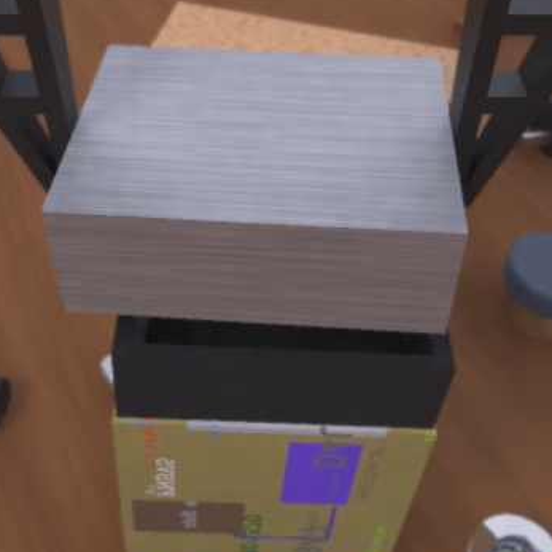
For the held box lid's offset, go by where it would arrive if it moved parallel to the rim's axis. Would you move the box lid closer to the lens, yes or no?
Yes
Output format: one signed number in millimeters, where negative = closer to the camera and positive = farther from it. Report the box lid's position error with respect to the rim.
1.9
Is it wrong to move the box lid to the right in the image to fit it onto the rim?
No
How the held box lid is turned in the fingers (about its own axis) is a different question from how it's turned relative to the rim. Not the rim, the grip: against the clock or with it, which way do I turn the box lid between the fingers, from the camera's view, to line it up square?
against
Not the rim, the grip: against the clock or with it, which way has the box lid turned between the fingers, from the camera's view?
with
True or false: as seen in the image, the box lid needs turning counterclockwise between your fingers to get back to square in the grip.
True
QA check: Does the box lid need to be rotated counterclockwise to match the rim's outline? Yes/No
Yes
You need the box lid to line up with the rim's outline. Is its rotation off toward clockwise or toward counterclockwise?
It's off toward clockwise.
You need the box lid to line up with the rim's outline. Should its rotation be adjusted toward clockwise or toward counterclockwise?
It should be adjusted toward counterclockwise.
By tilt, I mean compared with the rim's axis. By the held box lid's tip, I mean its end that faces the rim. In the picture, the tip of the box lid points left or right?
right
